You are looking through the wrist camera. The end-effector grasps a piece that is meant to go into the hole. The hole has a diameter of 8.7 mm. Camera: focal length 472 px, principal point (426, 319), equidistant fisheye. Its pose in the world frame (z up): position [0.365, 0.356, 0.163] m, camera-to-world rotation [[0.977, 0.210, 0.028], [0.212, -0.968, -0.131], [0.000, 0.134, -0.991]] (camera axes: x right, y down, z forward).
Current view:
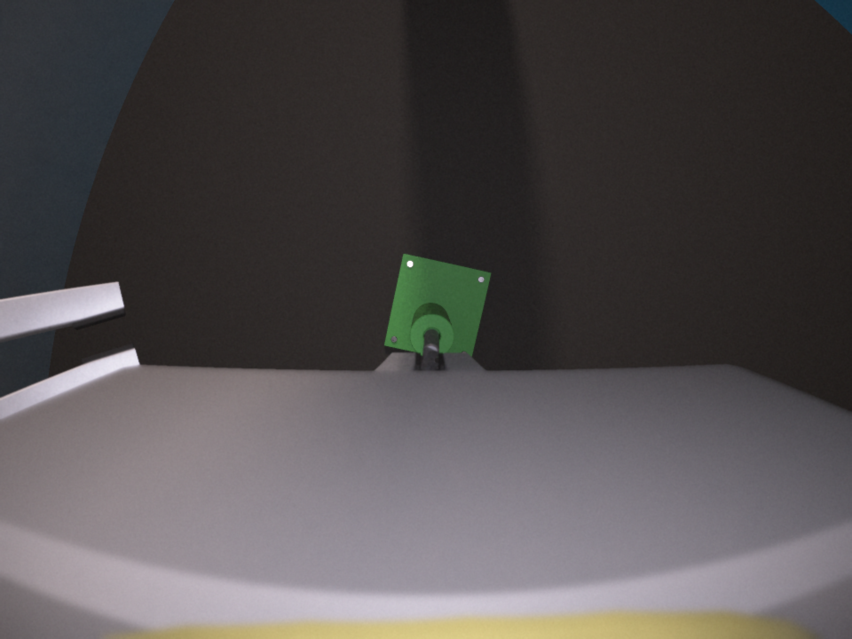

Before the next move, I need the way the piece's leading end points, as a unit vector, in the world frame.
[0.01, 0.05, -1.00]
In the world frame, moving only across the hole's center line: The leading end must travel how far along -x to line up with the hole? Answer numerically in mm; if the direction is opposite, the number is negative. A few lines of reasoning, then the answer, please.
Move right ≈ 0.2 mm, along [0.98, 0.21, 0.00]
Move down in the image ≈ 1.8 mm, along [0.21, -0.98, 0.00]
x: 0.2 × 0.98 + 1.8 × 0.21 = 0.6 mm
Answer: -0.6
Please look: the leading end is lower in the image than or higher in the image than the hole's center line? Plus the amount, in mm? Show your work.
Leading end at (431, 335), hole at (432, 336)
Gap along the axis ≈ 8.8 mm
Pushed straight in, it lands at (431, 332)
Its miss has a component of 3.5 px up in the image
Scale that way ≈ 1.92 px/mm
Offset = 3.5 / 1.92 = 1.8 mm
Answer: Higher, 1.8 mm
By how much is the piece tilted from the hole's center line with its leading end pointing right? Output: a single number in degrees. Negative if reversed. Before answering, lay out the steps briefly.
Leading end at (431, 335)
50 mm back along its center line: (430, 362)
If it were straight, that would be at (433, 357)
The difference has a component of 2.8 px left
At about 2.56 px/mm, that's 2.8 / 2.56 = 1.1 mm
Its rear end leans asin(1.1 / 50) = 1° that way, so its leading end points right
Answer: 1
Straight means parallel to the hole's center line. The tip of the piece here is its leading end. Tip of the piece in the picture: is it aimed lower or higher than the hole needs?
higher
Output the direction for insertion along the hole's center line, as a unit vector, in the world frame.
[0.00, 0.00, -1.00]
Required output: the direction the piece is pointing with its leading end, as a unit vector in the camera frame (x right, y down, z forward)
[0.02, -0.18, 0.98]
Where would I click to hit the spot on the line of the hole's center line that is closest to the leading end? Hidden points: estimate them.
(432, 339)
